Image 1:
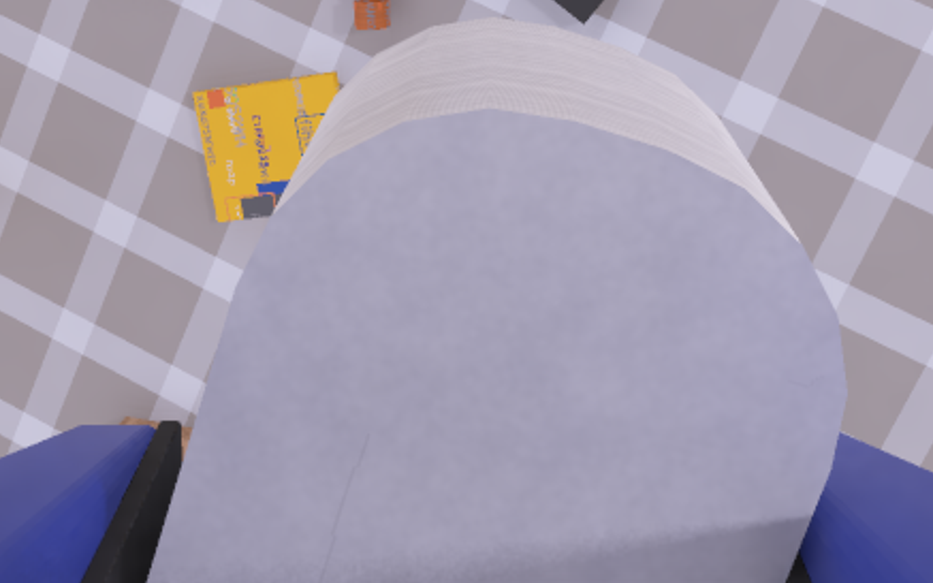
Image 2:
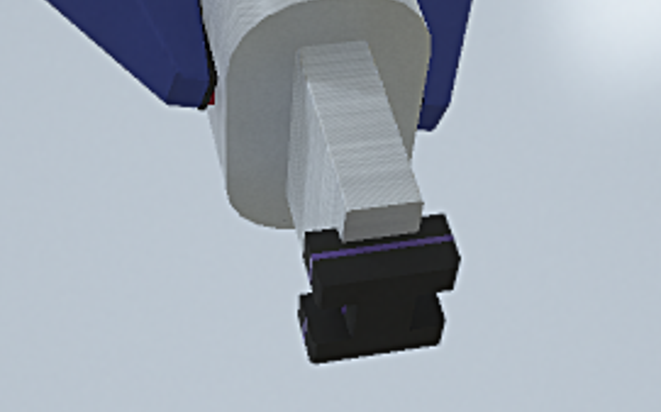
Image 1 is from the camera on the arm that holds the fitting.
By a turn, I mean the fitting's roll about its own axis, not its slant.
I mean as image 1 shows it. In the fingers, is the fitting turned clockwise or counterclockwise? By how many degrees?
18° clockwise
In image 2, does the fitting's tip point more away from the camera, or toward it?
Toward
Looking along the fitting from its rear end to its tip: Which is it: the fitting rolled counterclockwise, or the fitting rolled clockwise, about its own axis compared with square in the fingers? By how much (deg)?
18° clockwise
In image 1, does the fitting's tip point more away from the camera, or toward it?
Away
